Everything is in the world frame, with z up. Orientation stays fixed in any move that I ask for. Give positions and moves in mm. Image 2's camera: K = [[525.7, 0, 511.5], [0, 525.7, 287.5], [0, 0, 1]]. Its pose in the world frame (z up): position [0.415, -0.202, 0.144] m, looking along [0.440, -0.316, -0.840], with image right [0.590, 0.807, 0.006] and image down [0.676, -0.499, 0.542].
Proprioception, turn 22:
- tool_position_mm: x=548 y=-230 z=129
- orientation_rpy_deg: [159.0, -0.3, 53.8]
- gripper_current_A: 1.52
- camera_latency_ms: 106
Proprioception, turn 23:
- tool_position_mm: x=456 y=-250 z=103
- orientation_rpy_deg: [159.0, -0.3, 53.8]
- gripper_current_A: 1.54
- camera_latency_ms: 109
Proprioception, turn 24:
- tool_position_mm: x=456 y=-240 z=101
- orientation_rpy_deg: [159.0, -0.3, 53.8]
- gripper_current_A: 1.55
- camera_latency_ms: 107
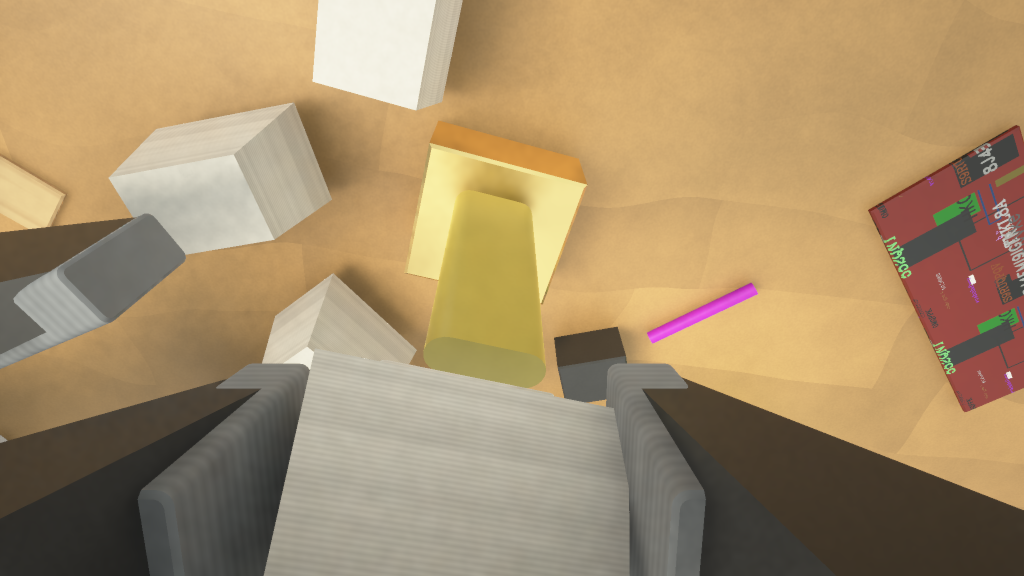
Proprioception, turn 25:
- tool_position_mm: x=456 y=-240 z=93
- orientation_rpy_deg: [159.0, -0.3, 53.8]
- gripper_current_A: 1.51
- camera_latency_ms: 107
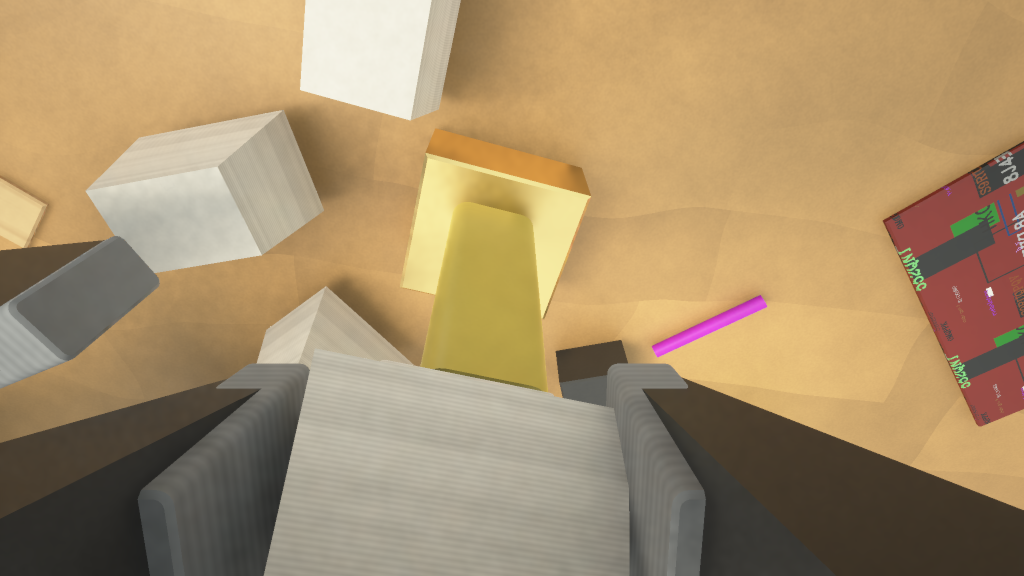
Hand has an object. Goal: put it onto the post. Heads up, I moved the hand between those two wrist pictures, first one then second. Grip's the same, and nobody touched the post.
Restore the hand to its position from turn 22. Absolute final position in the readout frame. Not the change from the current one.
x=548 y=-230 z=129

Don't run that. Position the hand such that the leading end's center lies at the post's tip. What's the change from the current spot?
x=3 y=2 z=-3
